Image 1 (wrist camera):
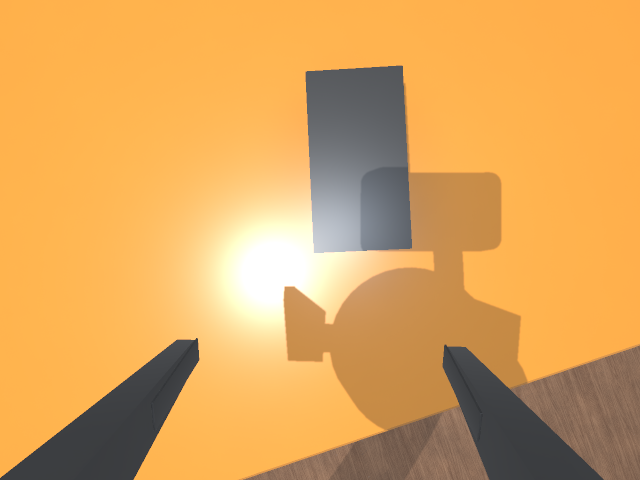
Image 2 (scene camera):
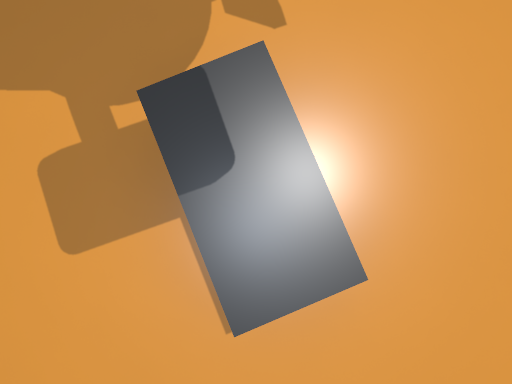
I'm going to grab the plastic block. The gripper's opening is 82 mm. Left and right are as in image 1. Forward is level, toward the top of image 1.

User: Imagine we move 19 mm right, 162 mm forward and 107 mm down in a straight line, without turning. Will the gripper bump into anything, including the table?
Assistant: No
